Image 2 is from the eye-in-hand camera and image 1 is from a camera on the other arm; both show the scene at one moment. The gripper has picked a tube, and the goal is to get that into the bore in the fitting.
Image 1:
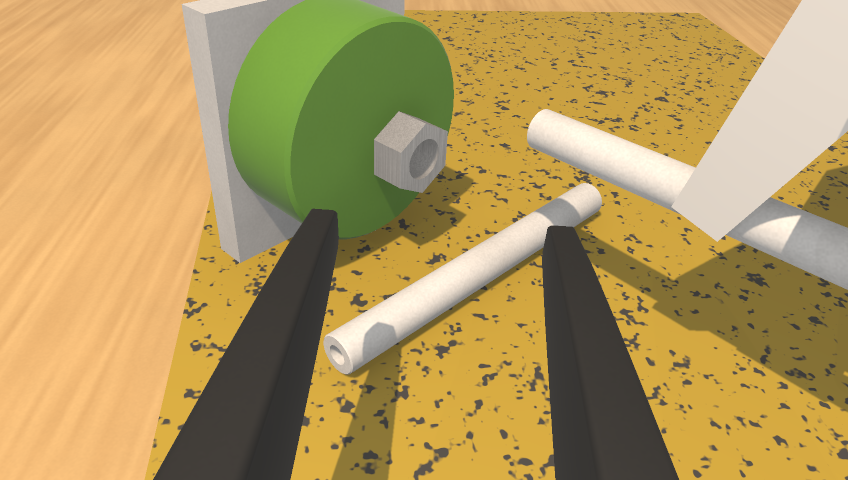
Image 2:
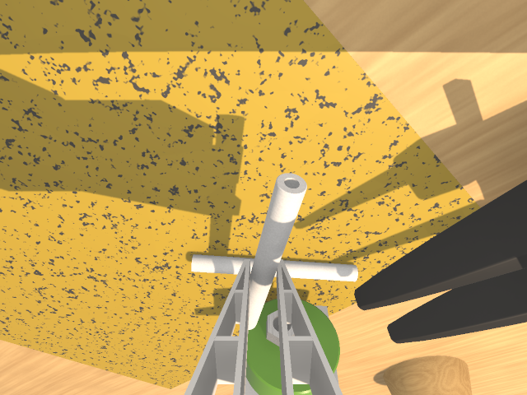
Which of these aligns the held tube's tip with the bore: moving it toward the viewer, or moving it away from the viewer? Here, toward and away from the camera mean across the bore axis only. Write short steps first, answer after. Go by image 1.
Image 1: tip at [540, 128], bore at [424, 159]
Image 2: tip at [247, 320], bore at [282, 323]
Let g be the gap along the axis, d the offset away from image 1's camera, and s the offset downward in image 1
s ≈ -21.6 mm
In image 1 it looks 26.2 mm out along the axis: 0.82 g + 0.58 d + 0.04 s = 26.2
In image 2 it looks -20.6 mm across the axis (right is positive): -0.95 d + 0.32 s = -20.6
Solving: g = 22.8 mm, d = 14.4 mm
Final answer: Toward
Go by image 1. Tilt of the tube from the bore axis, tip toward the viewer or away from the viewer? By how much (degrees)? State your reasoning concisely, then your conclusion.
If it were straight, the tube would be seen about 62° from end-on
It's seen about 56° from end-on
Its rear end leans 62 - 56 = 6° toward the viewer, so its tip points away from the viewer
Final answer: 6° away
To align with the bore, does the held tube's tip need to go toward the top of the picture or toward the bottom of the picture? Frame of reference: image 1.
Down
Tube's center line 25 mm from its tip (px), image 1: [612, 159]
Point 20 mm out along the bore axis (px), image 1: [477, 185]
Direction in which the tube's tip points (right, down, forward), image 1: [-0.66, -0.43, 0.61]
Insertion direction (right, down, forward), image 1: [-0.74, -0.43, 0.52]
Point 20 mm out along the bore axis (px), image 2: [285, 308]
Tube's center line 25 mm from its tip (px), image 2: [254, 300]
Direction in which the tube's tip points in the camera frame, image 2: [-0.17, 0.70, 0.70]
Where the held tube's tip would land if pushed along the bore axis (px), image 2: [246, 337]
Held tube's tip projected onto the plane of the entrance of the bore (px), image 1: [478, 103]
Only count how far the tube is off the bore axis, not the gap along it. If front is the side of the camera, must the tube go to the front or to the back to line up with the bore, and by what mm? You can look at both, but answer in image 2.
To the back, 13.8 mm.
